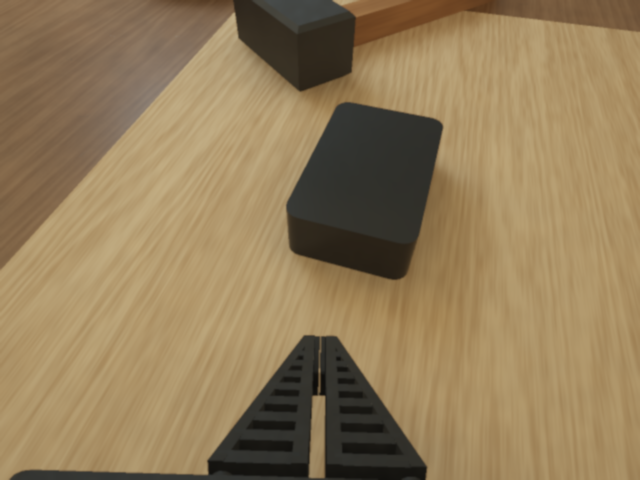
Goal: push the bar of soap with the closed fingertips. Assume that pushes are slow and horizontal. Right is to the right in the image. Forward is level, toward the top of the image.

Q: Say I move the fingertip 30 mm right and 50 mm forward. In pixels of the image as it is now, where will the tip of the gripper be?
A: (391, 237)

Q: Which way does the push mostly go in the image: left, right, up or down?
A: up

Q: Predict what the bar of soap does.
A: It slides, and turns counterclockwise by about 10° (seen from above).

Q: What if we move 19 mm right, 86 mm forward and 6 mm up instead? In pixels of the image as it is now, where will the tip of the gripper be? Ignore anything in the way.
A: (361, 169)

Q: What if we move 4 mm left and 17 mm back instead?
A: (309, 393)

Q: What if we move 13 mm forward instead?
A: (320, 312)

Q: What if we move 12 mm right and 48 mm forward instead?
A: (348, 240)
